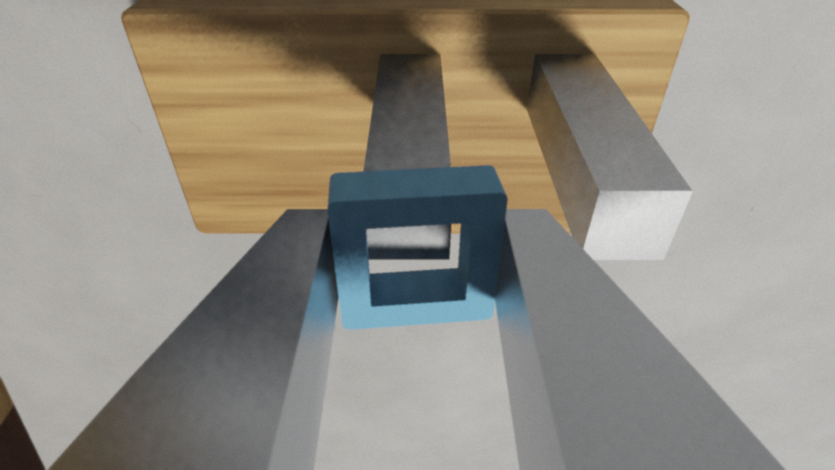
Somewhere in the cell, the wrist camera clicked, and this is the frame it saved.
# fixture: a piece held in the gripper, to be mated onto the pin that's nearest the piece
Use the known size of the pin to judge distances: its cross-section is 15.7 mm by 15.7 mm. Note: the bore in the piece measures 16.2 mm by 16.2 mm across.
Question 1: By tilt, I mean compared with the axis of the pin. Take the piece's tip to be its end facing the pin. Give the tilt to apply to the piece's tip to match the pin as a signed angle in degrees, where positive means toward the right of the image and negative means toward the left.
+5°
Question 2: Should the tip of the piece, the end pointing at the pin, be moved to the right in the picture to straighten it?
Yes
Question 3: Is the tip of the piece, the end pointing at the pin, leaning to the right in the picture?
No
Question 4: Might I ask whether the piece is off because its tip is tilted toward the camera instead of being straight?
No
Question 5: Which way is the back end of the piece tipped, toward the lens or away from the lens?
Toward the lens
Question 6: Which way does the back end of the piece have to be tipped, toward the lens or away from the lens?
Away from the lens
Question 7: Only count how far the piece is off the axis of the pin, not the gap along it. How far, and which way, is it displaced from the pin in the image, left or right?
1.1 mm right
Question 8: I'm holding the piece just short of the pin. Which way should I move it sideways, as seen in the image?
Left.
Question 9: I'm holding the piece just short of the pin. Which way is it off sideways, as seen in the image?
Right.
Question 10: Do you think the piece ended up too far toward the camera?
Yes
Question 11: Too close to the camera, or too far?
Too close.
